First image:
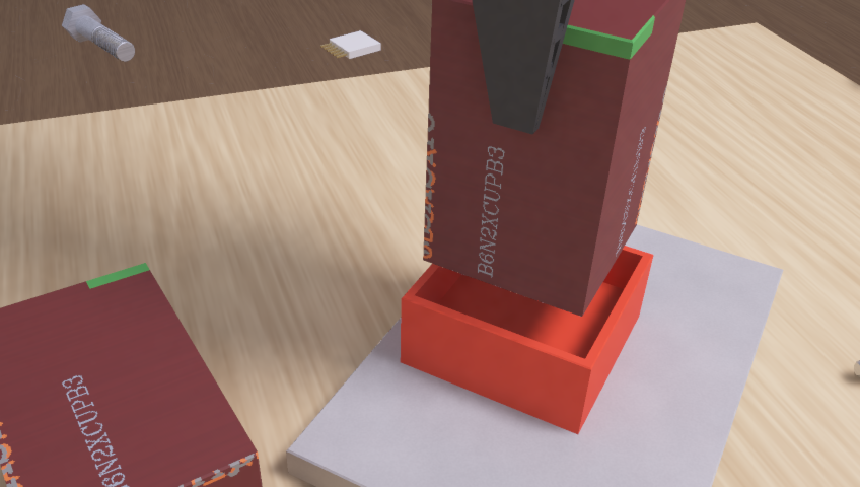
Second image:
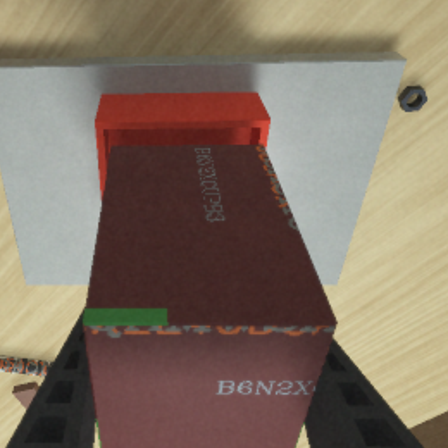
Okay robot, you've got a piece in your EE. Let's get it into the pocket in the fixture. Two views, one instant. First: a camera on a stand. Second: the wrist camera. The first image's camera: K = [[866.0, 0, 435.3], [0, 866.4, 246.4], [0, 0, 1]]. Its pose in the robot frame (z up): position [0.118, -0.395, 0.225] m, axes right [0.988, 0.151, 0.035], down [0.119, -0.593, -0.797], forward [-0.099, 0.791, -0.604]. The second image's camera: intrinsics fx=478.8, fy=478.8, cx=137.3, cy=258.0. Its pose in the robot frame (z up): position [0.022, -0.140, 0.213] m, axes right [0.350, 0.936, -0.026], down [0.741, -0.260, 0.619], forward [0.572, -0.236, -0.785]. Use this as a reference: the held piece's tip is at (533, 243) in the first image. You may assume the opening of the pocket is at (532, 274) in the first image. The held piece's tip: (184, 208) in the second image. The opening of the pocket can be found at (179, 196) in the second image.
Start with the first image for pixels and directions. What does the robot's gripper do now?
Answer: It's lined up and straight, so guide it straight in.
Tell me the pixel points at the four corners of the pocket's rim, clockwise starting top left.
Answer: (490, 207), (642, 255), (585, 359), (414, 295)
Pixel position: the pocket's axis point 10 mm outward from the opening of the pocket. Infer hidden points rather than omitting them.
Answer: (535, 251)
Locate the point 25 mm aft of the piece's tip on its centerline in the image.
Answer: (541, 180)
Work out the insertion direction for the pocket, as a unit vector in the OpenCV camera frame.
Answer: [-0.04, 0.80, 0.60]
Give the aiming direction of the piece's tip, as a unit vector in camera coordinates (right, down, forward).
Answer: [-0.04, 0.80, 0.60]
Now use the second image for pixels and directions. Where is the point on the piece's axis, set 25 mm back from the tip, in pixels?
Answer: (187, 247)
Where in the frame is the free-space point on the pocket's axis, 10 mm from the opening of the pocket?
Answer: (180, 209)
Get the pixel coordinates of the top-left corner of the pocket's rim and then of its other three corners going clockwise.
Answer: (103, 129), (261, 127), (243, 253), (112, 253)
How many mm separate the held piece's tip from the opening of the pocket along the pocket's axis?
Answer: 11.9 mm
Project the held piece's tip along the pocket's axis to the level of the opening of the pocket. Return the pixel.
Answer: (182, 193)
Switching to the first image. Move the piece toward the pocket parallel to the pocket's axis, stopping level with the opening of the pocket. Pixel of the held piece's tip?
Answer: (529, 271)
